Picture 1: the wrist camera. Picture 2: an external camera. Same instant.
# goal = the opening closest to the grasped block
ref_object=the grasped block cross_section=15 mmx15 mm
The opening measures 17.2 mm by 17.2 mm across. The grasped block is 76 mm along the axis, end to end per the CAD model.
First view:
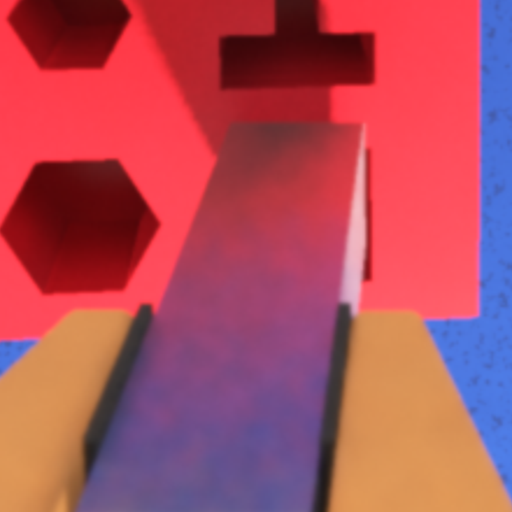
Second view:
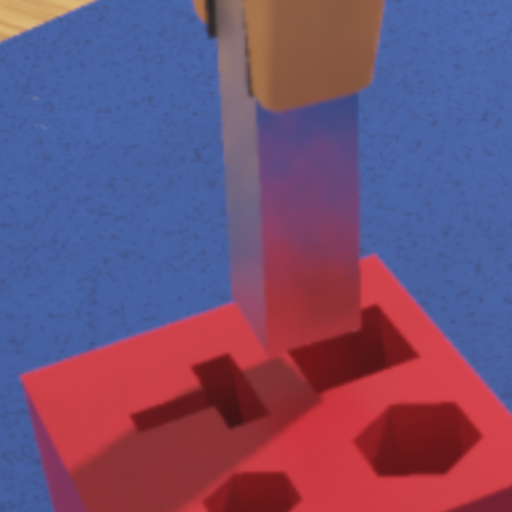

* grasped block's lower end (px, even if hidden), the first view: (299, 181)
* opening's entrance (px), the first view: (301, 218)
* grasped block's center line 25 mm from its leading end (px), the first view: (276, 277)
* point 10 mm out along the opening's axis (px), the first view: (304, 246)
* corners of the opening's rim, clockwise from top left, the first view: (228, 152), (371, 147), (372, 281), (232, 288)
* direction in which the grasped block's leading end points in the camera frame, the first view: [0.01, -0.26, 0.97]
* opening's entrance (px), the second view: (348, 347)
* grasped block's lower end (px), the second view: (296, 317)
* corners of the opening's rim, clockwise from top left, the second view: (276, 338), (377, 303), (421, 357), (317, 394)
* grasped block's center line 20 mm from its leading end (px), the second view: (292, 211)
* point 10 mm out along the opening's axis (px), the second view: (339, 294)
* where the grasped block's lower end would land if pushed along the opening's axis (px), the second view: (304, 364)
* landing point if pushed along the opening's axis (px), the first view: (297, 158)
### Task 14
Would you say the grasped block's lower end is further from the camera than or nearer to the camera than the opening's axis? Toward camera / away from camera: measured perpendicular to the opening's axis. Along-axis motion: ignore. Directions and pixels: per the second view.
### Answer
nearer
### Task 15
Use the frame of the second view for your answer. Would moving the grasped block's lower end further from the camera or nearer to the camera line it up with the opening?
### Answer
further
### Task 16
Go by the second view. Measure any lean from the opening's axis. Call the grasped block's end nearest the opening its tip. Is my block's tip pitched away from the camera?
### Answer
Yes.
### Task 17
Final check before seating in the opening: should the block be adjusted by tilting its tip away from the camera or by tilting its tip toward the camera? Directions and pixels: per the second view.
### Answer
It should be adjusted by tilting its tip 5.5° toward the camera.
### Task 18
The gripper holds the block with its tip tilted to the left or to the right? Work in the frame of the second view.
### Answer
The tip is tilted to the left.
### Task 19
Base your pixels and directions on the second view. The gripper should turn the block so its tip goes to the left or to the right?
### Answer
So the tip goes to the right.
